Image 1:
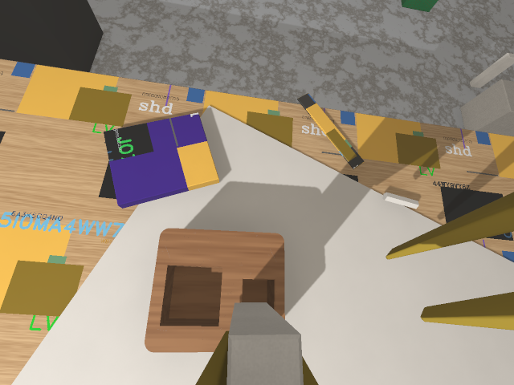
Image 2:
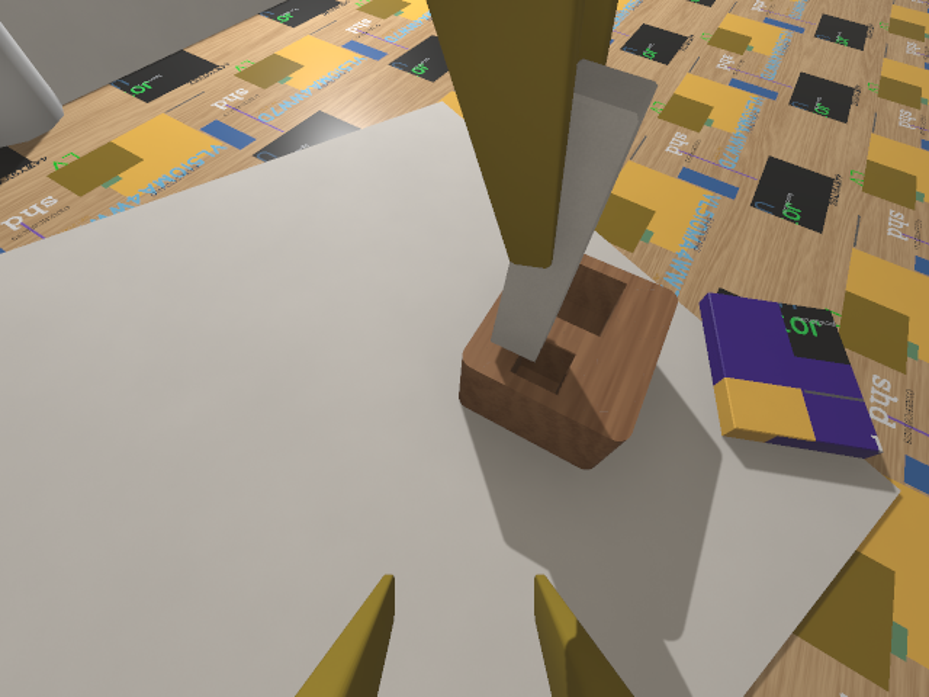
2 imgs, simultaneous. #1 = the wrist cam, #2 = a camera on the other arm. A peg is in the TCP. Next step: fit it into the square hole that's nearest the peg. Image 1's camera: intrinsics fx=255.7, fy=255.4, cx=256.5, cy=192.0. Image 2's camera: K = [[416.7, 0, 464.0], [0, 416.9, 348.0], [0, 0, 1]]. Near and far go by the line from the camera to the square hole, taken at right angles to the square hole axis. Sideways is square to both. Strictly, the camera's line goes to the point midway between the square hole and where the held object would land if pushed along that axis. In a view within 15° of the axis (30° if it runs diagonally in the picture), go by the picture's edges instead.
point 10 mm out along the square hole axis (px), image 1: (260, 297)
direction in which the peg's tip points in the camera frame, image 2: [-0.09, 0.55, 0.83]
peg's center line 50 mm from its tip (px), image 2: (549, 254)
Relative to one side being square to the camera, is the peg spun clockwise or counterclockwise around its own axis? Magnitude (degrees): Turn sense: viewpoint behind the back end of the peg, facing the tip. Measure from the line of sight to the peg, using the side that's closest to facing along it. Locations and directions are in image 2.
clockwise, 8°
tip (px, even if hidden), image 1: (250, 319)
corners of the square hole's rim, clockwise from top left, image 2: (531, 333), (575, 354), (557, 393), (510, 370)
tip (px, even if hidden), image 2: (520, 335)
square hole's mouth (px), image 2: (543, 362)
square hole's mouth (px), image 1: (258, 296)
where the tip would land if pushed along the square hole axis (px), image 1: (249, 318)
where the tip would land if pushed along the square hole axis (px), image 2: (519, 339)
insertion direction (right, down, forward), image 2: [-0.05, 0.51, 0.86]
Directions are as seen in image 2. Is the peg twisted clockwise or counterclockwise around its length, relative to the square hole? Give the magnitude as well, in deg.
counterclockwise, 2°
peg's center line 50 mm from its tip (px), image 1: (254, 335)
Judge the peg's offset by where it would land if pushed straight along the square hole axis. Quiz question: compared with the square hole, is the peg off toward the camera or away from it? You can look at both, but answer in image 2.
Away from it
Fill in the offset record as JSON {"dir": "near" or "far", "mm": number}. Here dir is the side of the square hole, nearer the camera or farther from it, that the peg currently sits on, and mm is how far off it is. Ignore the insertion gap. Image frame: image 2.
{"dir": "far", "mm": 7.3}
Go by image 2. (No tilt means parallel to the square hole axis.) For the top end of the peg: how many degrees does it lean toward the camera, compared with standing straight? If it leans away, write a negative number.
-4°
